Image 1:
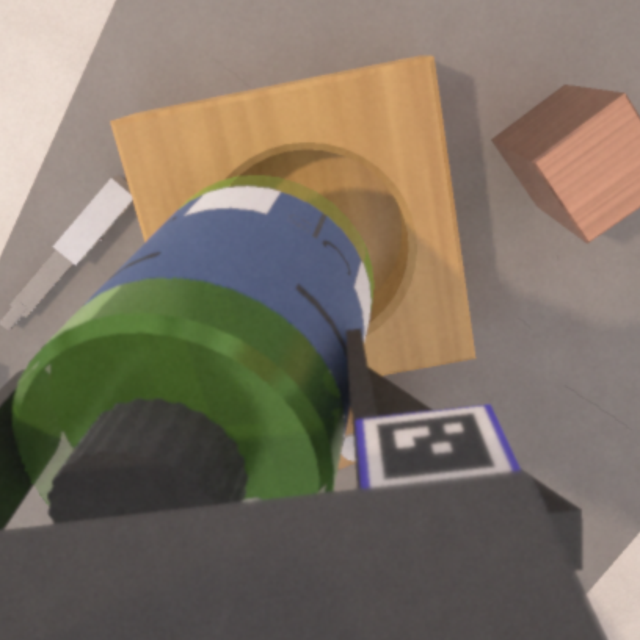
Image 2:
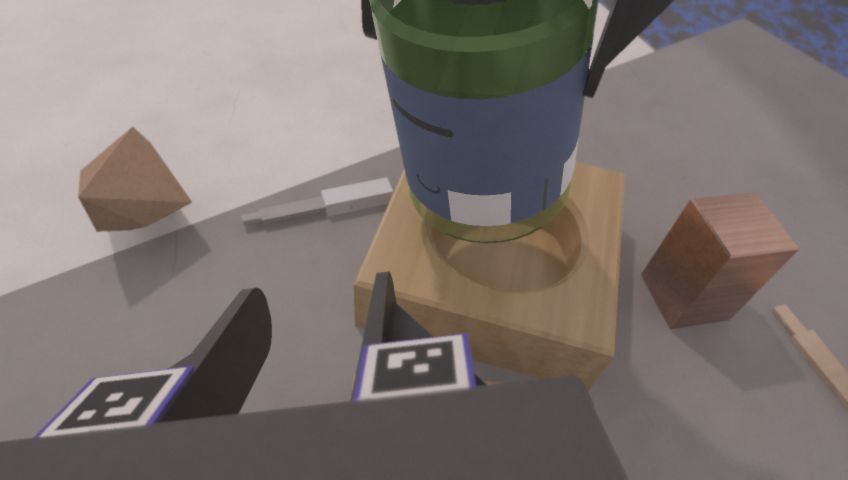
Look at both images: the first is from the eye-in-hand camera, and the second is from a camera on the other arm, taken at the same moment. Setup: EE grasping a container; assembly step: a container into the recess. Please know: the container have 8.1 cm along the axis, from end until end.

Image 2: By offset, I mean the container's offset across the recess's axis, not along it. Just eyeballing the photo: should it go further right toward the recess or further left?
It should go further right.

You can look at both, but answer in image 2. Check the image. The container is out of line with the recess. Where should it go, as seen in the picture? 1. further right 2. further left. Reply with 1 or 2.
1

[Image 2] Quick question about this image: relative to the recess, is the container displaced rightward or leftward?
It's displaced leftward.

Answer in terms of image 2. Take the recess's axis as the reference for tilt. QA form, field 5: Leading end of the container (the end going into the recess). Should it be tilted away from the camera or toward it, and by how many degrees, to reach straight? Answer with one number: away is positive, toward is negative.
-6°

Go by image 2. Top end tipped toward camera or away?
toward

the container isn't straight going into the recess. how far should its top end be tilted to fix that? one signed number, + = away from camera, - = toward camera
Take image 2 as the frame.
+6°

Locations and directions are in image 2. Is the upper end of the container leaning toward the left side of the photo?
Yes

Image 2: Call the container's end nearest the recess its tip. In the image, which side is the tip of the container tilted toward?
Right

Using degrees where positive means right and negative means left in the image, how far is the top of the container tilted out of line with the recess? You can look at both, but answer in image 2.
-10°
